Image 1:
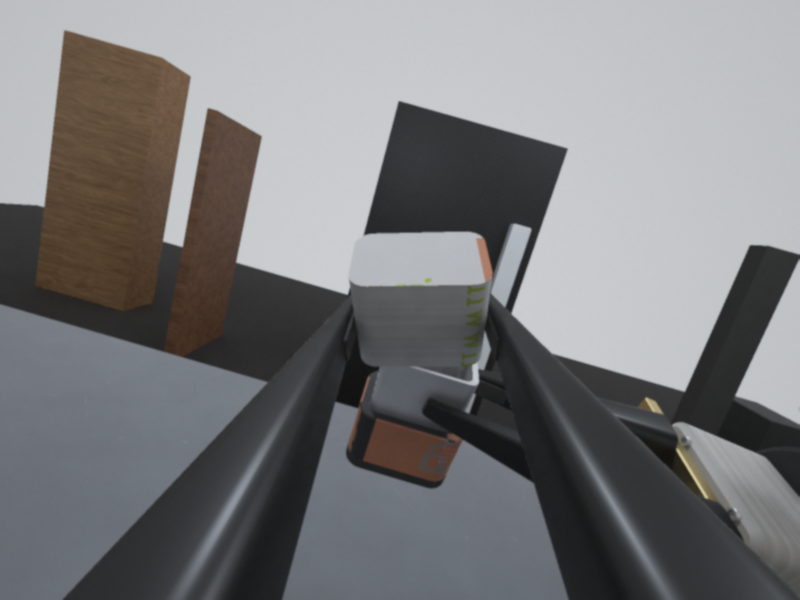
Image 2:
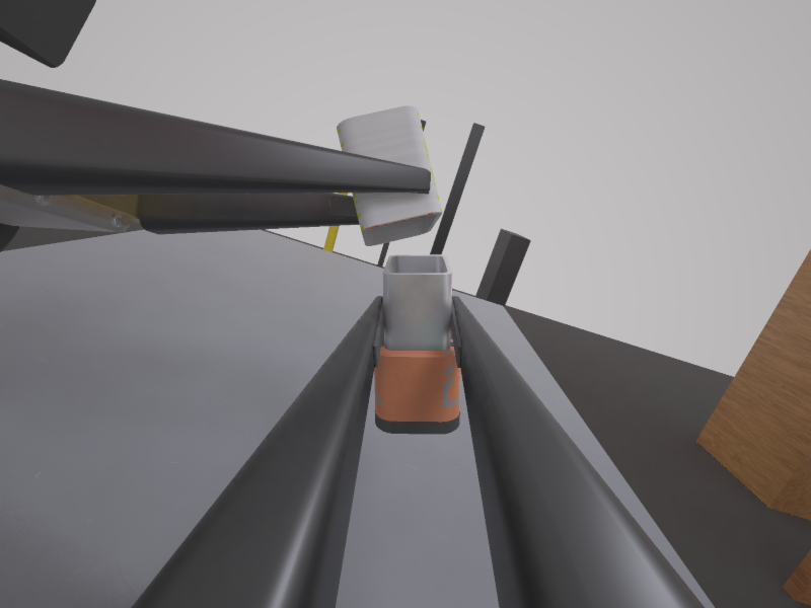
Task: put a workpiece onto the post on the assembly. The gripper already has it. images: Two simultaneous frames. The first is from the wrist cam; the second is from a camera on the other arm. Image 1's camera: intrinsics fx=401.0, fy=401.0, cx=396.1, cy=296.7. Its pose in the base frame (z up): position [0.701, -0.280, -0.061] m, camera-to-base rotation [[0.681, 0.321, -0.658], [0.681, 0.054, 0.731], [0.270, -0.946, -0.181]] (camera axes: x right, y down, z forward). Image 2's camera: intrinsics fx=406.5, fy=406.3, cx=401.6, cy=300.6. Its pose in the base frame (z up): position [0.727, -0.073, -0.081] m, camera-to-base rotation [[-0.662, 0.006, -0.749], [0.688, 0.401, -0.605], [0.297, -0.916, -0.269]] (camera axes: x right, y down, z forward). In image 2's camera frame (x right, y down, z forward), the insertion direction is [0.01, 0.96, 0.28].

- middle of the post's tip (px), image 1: (432, 355)
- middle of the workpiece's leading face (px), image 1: (420, 337)
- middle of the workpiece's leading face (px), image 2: (400, 231)
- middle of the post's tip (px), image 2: (417, 263)
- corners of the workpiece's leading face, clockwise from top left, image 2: (360, 229), (445, 210), (429, 232), (365, 247)
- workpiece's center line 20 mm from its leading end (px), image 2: (387, 176)
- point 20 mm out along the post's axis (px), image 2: (417, 204)
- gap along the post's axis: 10.2 mm
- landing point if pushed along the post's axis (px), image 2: (400, 259)
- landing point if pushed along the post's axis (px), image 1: (412, 359)
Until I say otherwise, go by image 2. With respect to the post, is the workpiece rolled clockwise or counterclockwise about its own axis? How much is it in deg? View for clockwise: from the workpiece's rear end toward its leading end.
7° counterclockwise
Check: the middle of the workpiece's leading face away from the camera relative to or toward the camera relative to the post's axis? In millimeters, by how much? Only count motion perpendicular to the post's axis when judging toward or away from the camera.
7.5 mm away
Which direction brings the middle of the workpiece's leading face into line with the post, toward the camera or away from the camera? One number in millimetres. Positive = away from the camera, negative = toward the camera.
-7.5
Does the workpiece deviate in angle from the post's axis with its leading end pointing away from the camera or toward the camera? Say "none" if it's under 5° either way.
toward
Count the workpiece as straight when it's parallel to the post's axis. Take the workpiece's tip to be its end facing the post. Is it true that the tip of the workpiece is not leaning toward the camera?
No
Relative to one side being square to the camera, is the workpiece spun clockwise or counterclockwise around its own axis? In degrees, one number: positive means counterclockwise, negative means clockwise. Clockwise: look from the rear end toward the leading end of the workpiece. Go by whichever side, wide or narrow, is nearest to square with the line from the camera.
5
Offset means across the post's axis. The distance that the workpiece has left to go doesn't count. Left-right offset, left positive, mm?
6.0 mm
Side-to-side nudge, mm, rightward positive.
6.0 mm
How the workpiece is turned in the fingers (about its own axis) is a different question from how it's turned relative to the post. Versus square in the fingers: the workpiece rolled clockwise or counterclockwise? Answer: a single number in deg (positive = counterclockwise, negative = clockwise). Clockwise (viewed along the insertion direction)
0
